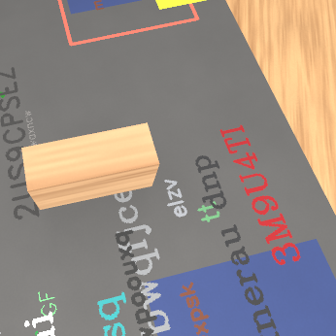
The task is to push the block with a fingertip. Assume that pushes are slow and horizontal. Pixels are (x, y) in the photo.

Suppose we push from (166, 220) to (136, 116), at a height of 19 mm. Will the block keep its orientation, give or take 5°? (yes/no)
no
